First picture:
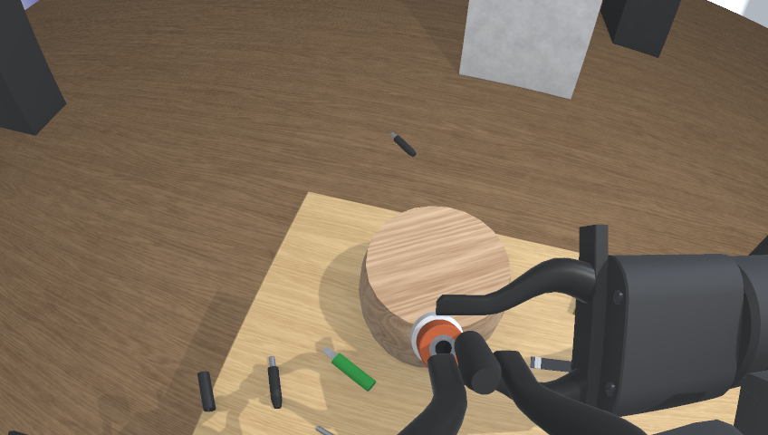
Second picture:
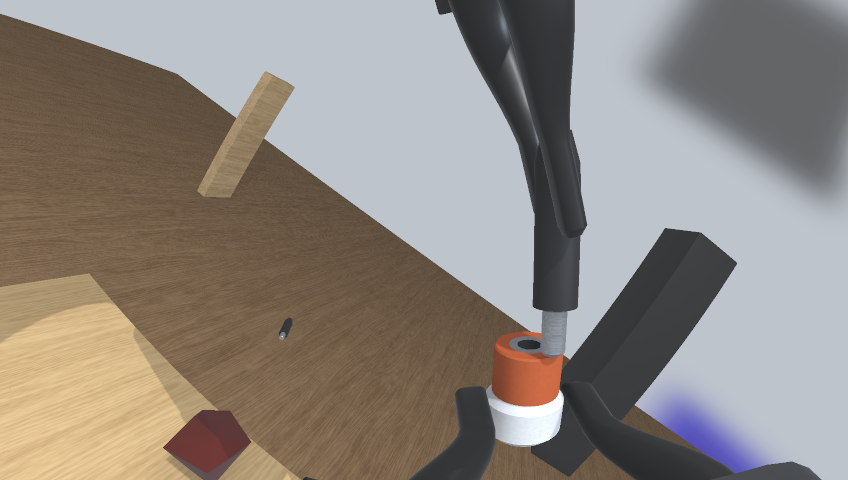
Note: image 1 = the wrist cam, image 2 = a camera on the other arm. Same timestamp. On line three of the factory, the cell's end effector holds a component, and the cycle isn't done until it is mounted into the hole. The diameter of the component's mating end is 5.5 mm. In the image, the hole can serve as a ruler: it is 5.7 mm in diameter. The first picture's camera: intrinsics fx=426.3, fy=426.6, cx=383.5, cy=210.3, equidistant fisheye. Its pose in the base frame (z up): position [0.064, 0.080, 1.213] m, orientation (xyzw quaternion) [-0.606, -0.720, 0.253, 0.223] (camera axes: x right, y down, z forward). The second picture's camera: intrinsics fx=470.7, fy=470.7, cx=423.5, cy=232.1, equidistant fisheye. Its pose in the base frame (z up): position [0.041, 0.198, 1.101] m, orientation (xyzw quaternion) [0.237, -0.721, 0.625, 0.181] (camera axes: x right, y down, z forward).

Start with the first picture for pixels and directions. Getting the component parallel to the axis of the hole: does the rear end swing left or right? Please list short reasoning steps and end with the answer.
Leading end at [466, 338]
30 mm back along its center line: [476, 361]
If it were straight, that would be at [487, 360]
The difference has a component of 11.2 px left
At about 3.62 px/mm, that's 11.2 / 3.62 = 3.1 mm
Its rear end leans asin(3.1 / 30) = 6° that way, so its leading end points right
Answer: Right

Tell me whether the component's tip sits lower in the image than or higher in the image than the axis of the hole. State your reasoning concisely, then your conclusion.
Leading end at [466, 338], hole at [443, 348]
Gap along the axis ≈ 0.9 mm
Pushed straight in, it lands at [465, 338]
Its miss has a component of 9.6 px up in the image
Scale that way ≈ 2.86 px/mm
Offset = 9.6 / 2.86 = 3.4 mm
Answer: Higher
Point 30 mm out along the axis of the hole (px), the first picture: [458, 372]
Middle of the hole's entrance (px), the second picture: [529, 344]
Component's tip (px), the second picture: [552, 354]
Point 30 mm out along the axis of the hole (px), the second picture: [537, 217]
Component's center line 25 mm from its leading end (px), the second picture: [557, 240]
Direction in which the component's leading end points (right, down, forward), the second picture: [0.01, 1.00, 0.09]
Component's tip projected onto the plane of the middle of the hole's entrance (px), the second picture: [552, 358]

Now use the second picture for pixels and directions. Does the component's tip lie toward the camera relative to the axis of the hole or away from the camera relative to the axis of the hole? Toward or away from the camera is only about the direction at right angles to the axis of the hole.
Toward

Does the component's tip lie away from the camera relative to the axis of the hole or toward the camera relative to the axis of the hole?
Toward
